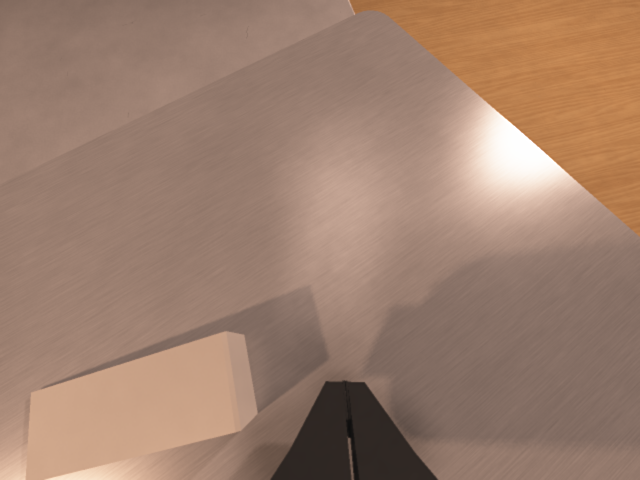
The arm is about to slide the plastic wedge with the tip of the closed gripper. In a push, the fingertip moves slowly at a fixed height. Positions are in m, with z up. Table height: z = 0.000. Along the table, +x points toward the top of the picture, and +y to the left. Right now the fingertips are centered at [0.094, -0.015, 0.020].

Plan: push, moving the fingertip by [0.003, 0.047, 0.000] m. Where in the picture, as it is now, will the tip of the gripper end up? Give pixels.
[226, 380]

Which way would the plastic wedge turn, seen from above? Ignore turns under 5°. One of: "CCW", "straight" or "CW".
straight

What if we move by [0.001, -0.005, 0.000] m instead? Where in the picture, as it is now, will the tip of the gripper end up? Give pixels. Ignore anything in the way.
[356, 385]

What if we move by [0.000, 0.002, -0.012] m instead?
[336, 385]

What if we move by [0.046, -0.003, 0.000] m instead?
[348, 275]

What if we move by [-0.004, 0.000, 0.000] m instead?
[344, 399]
